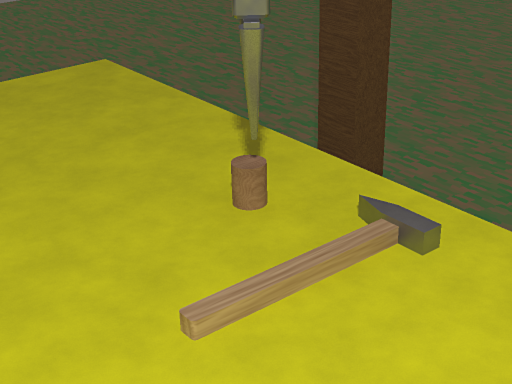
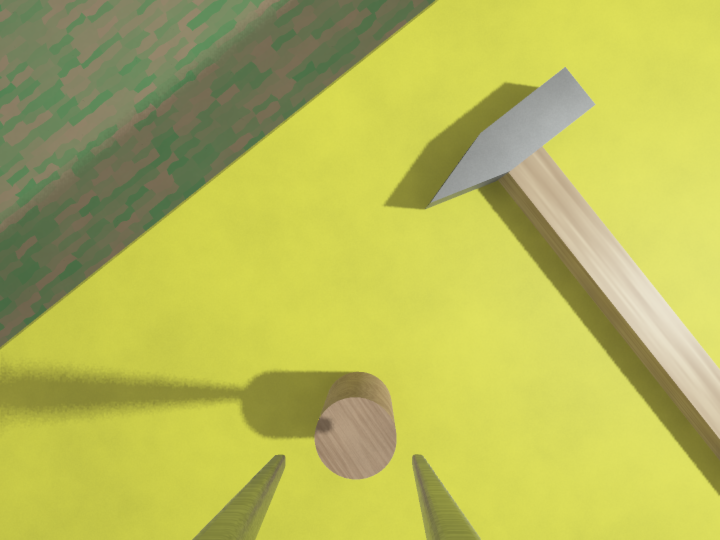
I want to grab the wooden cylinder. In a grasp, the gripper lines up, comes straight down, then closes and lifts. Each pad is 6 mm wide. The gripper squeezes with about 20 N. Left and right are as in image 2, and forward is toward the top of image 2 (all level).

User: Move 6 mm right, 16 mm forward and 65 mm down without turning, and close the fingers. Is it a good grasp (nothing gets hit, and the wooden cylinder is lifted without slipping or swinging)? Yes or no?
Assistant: No
